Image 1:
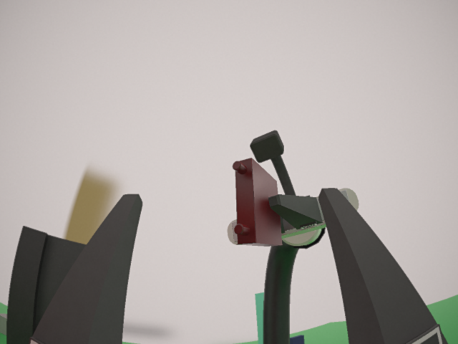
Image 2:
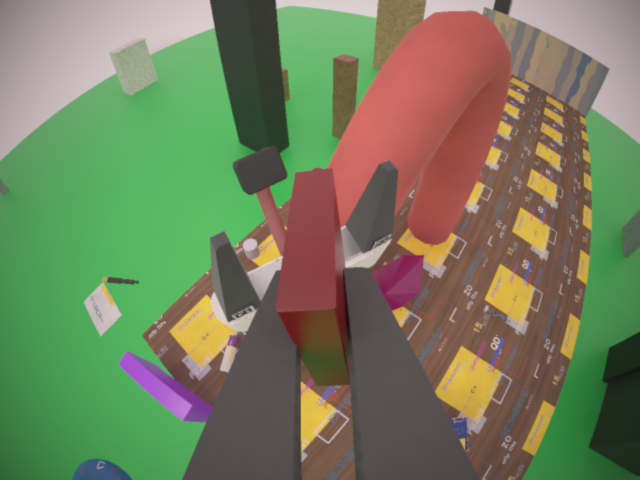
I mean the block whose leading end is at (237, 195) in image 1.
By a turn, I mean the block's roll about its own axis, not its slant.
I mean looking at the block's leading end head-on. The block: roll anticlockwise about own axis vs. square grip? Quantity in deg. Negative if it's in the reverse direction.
-6.9

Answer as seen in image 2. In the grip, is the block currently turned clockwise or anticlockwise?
anticlockwise

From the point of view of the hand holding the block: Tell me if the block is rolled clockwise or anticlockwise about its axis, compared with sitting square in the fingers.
anticlockwise

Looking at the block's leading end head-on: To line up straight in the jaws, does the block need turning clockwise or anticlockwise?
anticlockwise
